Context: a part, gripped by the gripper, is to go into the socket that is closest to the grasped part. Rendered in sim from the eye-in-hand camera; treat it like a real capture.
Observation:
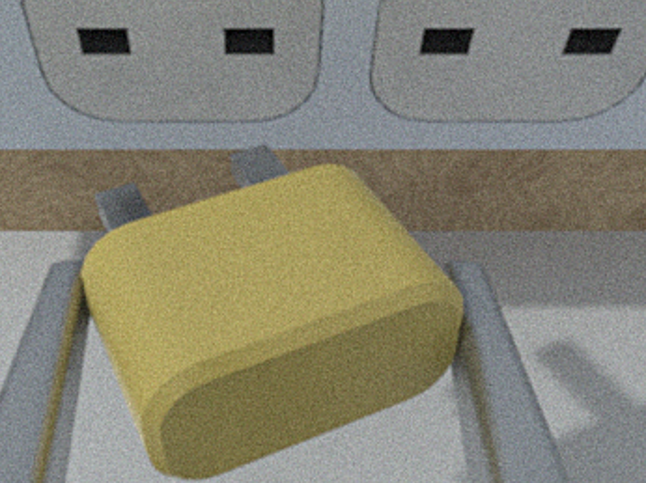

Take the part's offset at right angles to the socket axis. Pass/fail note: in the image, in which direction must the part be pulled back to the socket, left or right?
Left

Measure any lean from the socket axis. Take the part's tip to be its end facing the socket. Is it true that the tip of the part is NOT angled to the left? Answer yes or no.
no

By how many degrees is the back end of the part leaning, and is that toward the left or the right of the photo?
22°, toward the right.

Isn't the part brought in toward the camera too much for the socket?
No

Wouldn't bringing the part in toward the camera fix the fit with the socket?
Yes

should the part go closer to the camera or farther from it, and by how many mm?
closer to the camera, 15 mm

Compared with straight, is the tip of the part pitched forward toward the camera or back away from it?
The tip is pitched back away from the camera.
